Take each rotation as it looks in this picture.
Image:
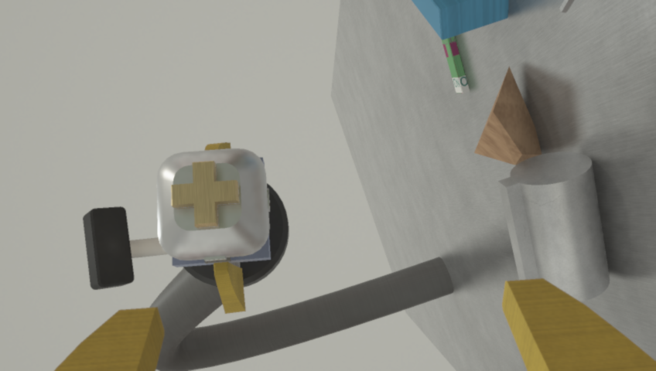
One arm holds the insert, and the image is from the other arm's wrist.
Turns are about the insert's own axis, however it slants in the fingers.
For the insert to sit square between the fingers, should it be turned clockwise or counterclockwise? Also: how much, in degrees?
2° counterclockwise
